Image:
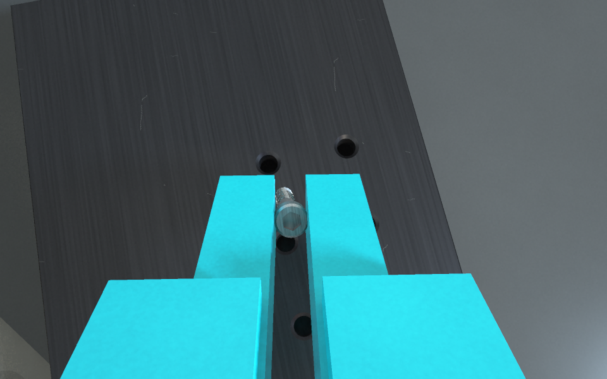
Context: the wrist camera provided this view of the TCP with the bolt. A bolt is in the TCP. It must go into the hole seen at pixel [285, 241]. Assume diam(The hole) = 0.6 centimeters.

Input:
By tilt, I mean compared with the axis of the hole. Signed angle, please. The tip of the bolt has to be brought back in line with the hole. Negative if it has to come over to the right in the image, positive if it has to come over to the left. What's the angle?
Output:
-4°
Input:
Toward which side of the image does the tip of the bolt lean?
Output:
Left
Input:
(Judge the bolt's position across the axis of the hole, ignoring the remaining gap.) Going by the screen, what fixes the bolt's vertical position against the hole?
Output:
Bring it lower
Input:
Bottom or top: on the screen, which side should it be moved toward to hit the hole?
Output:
bottom
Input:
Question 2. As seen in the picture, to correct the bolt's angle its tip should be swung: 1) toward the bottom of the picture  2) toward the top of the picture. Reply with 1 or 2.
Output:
1
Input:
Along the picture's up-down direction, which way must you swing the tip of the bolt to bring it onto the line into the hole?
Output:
Downward
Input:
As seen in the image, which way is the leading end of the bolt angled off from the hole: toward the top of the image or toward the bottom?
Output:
top
